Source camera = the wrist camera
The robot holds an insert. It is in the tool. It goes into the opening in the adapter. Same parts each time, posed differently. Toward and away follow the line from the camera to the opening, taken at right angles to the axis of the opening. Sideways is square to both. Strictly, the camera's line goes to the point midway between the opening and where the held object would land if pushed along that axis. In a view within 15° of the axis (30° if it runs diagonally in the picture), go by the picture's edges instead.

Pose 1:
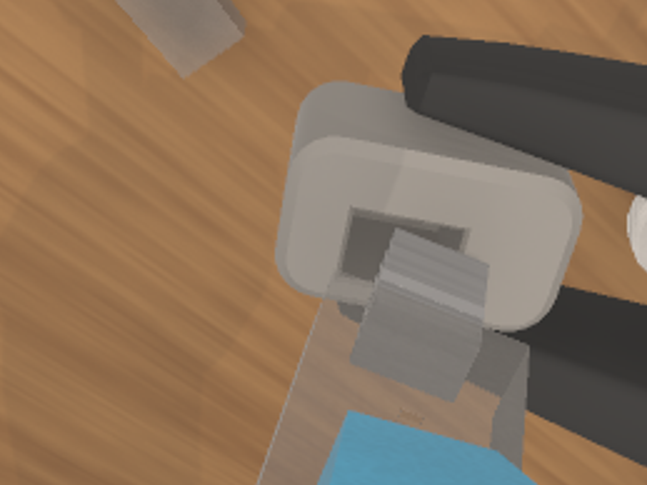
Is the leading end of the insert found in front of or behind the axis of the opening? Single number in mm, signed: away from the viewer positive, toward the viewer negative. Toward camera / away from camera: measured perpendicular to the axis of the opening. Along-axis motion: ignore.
1

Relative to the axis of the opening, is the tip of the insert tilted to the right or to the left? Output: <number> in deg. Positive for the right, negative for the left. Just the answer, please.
7

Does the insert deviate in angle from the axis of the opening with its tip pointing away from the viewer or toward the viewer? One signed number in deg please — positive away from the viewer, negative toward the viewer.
4

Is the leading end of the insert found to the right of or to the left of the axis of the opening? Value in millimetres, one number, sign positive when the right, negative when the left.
4

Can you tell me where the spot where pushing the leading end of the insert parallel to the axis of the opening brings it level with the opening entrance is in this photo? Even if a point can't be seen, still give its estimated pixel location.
(430, 261)

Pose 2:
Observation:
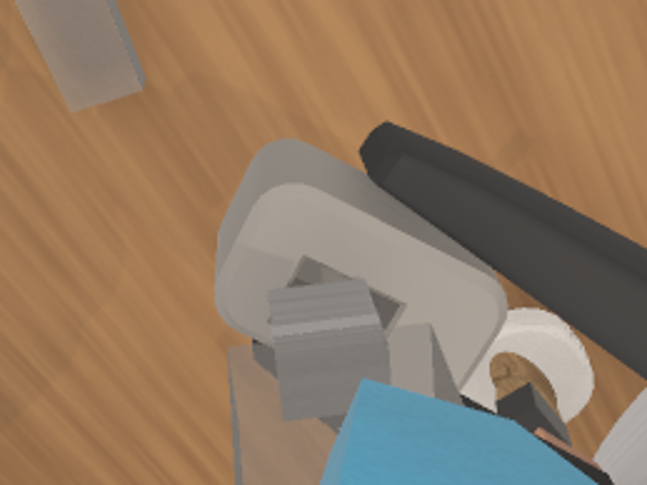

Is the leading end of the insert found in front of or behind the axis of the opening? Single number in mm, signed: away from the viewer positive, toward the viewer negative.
-2

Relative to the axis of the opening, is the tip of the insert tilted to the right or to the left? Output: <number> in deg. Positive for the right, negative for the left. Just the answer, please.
-2

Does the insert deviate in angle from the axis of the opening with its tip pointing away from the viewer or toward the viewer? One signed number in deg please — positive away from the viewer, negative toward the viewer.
2

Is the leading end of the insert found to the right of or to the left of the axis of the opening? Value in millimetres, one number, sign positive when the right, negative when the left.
-2

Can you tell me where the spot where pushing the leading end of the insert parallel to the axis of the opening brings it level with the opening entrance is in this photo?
(318, 305)

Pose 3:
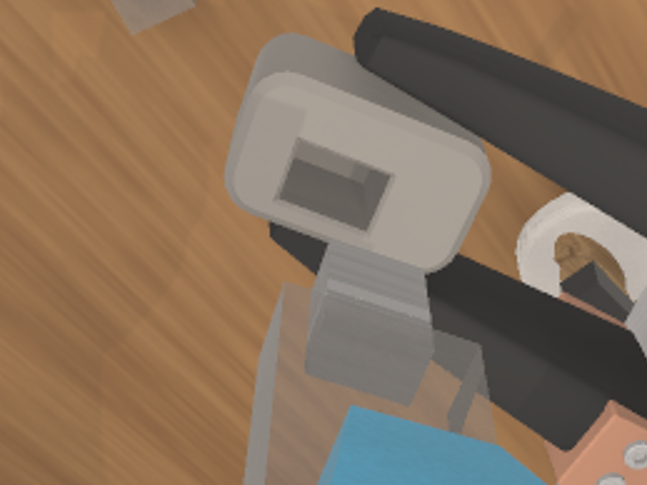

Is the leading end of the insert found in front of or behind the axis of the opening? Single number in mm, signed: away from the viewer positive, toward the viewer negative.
2

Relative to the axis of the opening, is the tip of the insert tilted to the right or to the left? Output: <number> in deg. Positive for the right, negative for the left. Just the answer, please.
1

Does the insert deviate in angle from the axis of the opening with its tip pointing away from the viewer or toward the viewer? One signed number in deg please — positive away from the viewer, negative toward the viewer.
3

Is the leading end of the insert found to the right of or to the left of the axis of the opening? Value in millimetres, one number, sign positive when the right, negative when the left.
4

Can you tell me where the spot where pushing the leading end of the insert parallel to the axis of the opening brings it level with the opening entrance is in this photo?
(362, 199)

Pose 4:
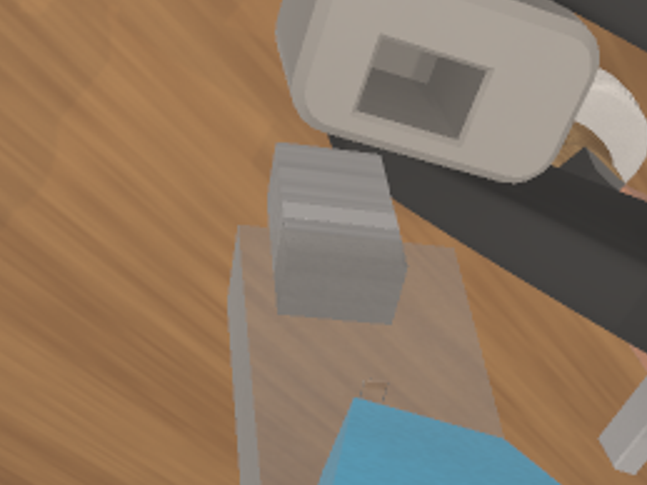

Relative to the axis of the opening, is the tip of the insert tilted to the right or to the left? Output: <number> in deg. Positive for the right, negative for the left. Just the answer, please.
4

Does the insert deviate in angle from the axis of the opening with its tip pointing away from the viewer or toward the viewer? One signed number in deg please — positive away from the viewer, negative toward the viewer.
-4

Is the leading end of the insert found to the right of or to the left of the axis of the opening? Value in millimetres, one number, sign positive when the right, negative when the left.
-16

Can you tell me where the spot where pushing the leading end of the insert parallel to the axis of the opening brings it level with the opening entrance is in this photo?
(311, 137)

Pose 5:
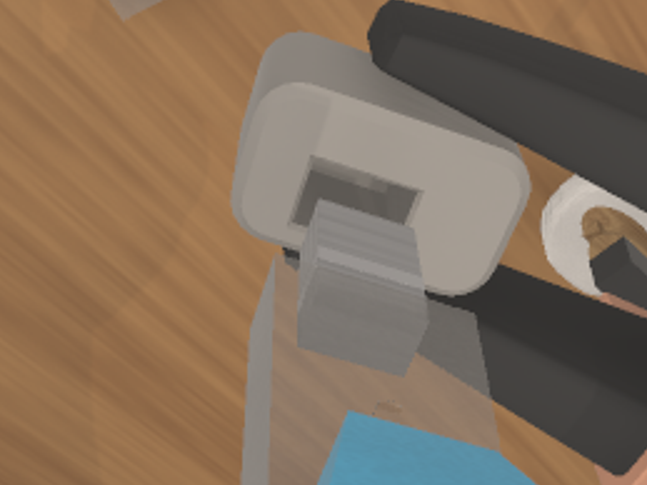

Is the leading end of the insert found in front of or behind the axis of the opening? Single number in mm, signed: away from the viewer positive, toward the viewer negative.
0

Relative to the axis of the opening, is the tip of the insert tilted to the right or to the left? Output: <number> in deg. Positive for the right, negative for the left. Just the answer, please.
0

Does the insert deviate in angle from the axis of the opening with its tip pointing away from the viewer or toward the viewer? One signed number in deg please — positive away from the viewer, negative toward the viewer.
0

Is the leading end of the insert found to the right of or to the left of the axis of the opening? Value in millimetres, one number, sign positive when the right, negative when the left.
0

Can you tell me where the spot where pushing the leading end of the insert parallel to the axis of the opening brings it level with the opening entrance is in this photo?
(354, 209)
